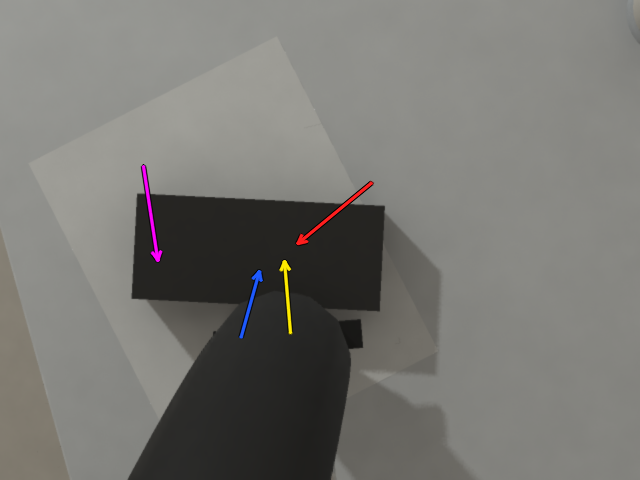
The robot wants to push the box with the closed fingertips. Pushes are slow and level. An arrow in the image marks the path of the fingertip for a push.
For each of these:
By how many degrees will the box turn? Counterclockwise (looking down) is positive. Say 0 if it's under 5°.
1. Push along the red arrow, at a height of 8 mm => -20
